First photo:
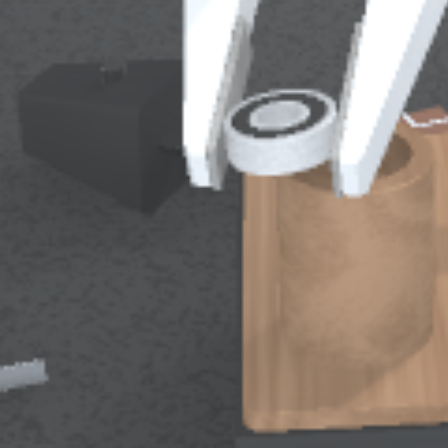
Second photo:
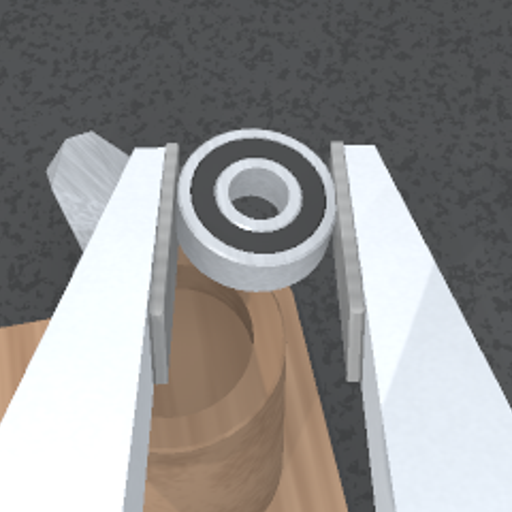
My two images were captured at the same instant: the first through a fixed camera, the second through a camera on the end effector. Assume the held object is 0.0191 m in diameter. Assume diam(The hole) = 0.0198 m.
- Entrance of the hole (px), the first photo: (354, 153)
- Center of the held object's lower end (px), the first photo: (284, 147)
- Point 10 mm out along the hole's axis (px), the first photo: (354, 102)
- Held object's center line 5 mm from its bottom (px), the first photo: (280, 120)
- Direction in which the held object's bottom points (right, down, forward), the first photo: [0.10, 0.88, 0.46]
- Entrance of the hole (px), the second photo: (171, 337)
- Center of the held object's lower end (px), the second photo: (252, 220)
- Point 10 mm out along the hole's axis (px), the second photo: (165, 296)
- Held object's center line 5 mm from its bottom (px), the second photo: (257, 198)
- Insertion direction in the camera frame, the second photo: [0.01, 0.66, 0.75]
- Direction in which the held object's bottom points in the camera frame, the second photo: [-0.11, 0.65, 0.75]
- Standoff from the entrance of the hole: 7.0 mm
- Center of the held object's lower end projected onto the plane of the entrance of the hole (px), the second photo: (253, 250)
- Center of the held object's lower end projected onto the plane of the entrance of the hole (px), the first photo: (286, 183)
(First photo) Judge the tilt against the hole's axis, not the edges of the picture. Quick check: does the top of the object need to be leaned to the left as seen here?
No.
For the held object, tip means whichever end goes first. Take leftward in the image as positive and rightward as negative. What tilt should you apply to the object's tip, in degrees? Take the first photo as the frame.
7°
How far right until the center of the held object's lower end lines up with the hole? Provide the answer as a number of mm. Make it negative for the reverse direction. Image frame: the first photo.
11.8
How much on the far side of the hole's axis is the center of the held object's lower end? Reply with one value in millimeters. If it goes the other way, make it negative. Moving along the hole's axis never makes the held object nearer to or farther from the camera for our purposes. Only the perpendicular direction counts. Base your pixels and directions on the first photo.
-9.8
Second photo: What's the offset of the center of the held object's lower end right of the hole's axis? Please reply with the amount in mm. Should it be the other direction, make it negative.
10.8
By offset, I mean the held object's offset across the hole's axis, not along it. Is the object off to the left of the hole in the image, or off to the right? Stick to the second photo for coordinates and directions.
It's off to the right.
